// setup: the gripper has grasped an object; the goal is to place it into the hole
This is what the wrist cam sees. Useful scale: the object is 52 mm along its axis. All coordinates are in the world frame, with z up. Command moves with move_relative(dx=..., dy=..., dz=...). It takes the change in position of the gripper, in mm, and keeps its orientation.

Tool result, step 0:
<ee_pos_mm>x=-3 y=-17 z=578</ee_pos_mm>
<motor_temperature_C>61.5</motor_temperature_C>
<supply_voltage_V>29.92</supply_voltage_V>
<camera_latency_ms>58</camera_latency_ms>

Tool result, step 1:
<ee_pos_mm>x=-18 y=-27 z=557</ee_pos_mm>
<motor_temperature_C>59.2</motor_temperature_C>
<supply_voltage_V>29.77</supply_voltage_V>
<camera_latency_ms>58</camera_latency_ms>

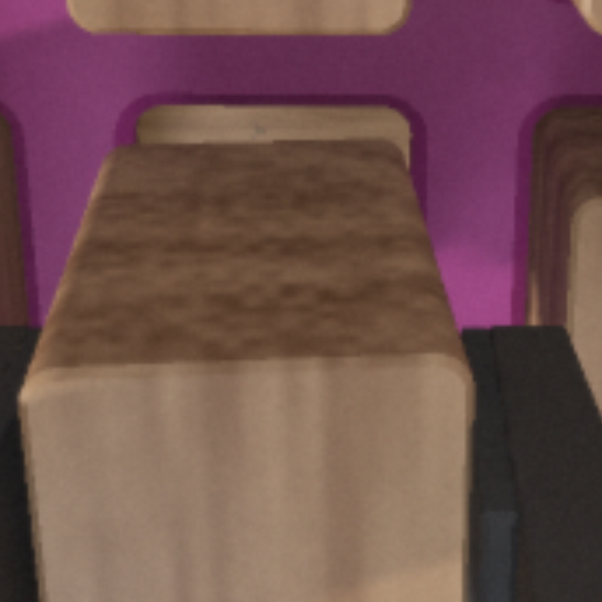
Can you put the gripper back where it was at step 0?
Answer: move_relative(dx=15, dy=10, dz=21)

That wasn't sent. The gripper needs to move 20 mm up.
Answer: move_relative(dx=0, dy=0, dz=20)
